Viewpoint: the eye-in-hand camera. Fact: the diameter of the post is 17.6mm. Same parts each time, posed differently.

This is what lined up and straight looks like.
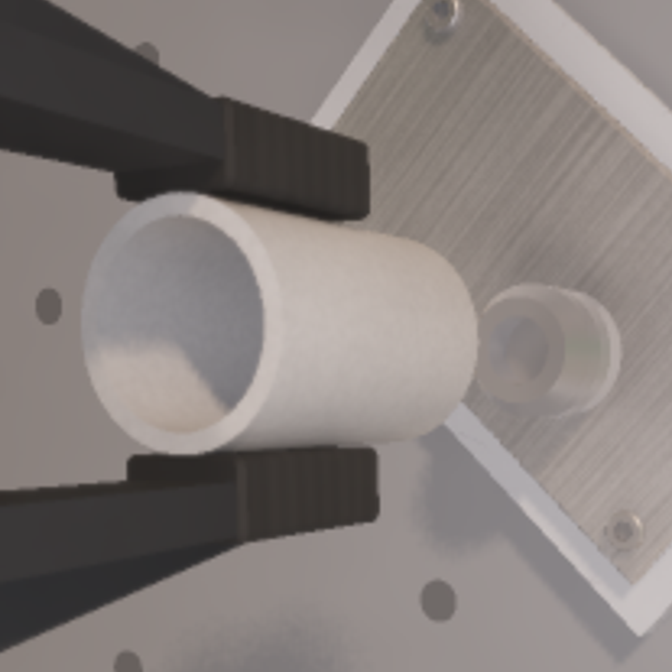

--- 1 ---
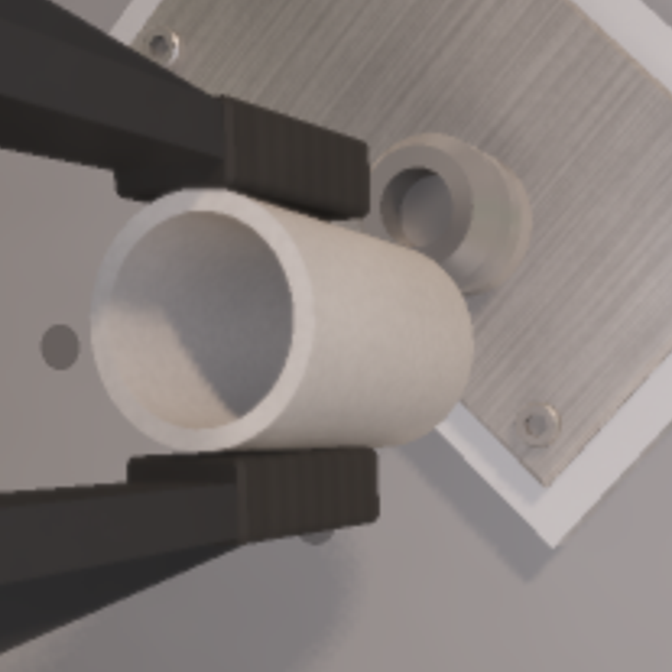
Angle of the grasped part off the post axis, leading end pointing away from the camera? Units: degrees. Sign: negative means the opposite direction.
-2
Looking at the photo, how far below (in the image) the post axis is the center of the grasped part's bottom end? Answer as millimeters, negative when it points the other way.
16
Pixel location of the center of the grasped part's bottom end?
(381, 346)
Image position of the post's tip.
(415, 207)
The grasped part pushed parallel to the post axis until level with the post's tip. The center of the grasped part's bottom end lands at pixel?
(407, 348)
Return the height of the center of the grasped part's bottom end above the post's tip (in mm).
6 mm
